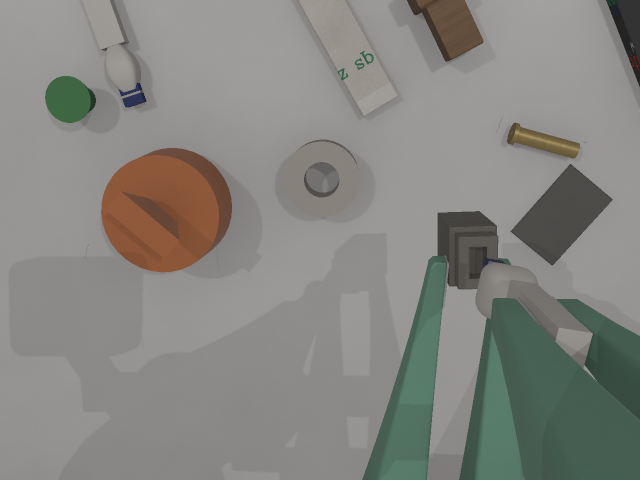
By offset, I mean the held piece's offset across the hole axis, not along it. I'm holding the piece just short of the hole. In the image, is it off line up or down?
up
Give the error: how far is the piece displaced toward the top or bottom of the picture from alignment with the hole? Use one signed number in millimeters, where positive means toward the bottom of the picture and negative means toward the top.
-1 mm
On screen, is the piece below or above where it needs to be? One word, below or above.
above
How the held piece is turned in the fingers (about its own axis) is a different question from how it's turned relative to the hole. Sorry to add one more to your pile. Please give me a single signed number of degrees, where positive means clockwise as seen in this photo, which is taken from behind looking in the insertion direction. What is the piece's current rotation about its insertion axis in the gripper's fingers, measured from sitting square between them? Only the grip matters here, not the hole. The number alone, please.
8.6
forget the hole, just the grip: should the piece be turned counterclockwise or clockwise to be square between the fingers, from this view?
counterclockwise
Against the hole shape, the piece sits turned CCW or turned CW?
CW
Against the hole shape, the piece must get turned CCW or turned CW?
CCW
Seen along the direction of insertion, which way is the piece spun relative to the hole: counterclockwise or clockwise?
It's spun clockwise.
